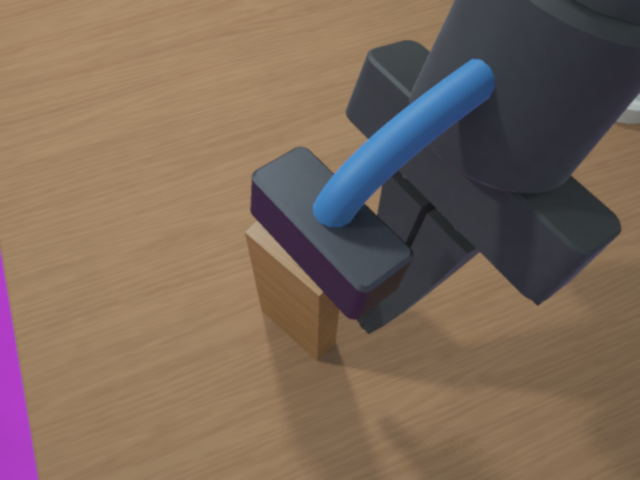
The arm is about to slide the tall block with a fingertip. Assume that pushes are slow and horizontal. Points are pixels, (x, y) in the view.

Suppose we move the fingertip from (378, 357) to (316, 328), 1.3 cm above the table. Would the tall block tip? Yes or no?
No

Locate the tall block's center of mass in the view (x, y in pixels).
(296, 294)
